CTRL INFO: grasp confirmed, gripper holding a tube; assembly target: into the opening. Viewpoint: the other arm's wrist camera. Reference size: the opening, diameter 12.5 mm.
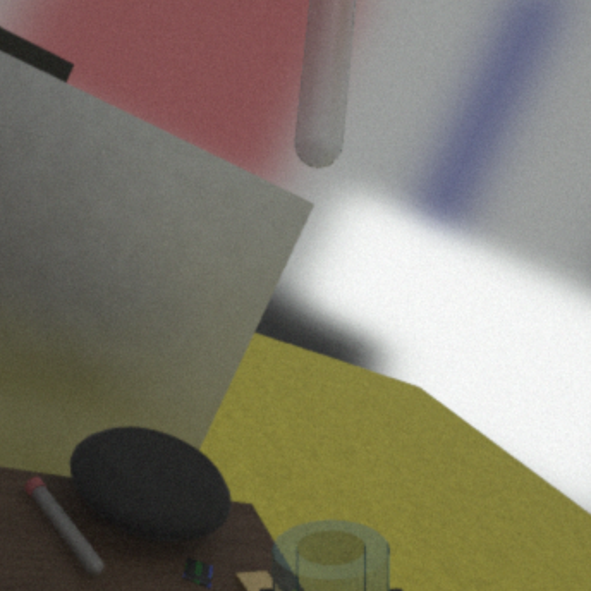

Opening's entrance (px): (331, 546)
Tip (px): (316, 166)
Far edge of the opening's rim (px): (330, 530)
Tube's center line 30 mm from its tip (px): (330, 23)
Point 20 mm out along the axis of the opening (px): (331, 436)
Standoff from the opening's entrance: 69.4 mm
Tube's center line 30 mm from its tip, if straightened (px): (316, 8)
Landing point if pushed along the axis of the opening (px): (316, 525)
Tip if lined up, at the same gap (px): (331, 161)

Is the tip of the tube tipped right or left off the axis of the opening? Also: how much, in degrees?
Left, 5 degrees

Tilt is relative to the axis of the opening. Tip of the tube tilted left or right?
Left

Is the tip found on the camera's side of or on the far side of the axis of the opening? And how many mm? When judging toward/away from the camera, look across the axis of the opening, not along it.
Far side, 8.2 mm

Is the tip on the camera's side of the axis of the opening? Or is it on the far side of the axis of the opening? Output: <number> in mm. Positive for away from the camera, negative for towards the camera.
8.2

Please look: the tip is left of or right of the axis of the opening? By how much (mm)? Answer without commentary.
Left, 2.7 mm

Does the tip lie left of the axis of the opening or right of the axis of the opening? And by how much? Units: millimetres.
Left, 2.7 mm

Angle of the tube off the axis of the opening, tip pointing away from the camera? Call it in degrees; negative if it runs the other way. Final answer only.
-12

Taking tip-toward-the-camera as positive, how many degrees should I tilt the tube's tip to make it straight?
-12 degrees
